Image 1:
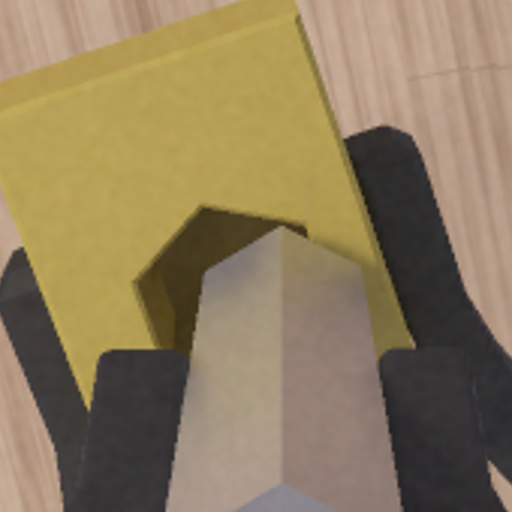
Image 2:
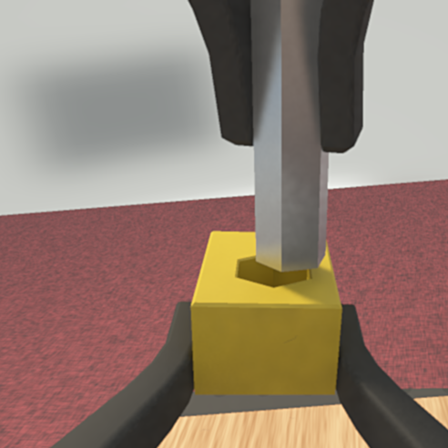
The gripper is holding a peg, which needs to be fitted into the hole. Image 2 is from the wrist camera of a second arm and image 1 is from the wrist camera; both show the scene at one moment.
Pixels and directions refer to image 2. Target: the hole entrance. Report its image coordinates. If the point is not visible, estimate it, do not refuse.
(273, 268)
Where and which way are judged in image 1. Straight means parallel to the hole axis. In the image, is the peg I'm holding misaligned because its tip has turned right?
Yes
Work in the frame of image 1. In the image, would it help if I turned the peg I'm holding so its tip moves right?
No
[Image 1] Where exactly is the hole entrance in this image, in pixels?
(237, 302)
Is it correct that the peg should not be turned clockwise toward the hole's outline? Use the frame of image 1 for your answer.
Yes
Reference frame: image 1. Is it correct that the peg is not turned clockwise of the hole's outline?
No
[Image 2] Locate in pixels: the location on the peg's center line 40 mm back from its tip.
(292, 62)
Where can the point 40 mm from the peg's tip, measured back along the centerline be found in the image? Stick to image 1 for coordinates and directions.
(285, 474)
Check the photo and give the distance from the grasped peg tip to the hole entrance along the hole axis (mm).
3.3 mm
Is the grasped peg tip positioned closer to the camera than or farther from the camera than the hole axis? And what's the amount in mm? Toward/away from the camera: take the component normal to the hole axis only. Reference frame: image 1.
Farther, 0.4 mm
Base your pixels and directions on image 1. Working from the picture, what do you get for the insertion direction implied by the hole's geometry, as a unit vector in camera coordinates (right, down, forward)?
[-0.09, -0.24, 0.97]
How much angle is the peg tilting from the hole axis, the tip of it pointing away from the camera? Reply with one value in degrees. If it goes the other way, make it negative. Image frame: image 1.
1
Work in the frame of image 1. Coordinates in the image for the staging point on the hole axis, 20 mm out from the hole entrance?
(240, 371)
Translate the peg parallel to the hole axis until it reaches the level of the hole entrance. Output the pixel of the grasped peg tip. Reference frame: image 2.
(290, 271)
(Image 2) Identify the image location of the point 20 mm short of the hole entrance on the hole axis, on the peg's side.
(275, 180)
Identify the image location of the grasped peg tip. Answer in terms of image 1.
(284, 312)
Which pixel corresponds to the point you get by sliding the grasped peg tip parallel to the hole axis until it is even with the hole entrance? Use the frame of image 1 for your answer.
(283, 302)
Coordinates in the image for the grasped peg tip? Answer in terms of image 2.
(291, 257)
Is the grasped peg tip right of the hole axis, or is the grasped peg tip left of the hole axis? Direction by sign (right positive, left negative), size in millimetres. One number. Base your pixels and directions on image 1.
4.0
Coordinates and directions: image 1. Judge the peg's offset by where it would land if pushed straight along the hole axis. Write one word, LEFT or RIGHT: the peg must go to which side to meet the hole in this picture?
LEFT
